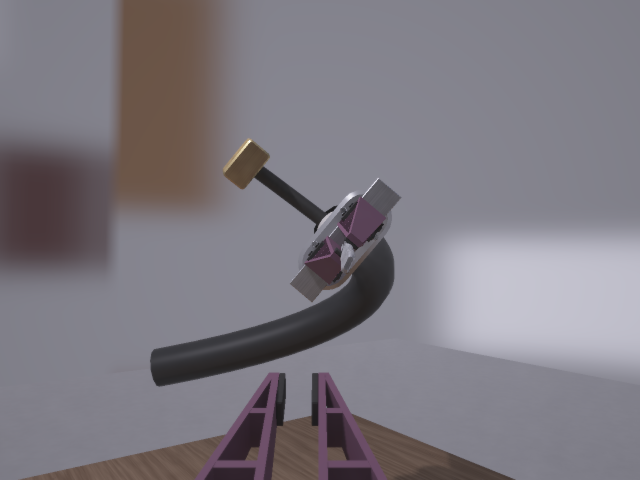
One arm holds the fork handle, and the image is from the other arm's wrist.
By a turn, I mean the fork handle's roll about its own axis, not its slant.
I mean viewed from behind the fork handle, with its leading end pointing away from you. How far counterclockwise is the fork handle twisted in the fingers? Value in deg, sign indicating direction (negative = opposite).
-15.6
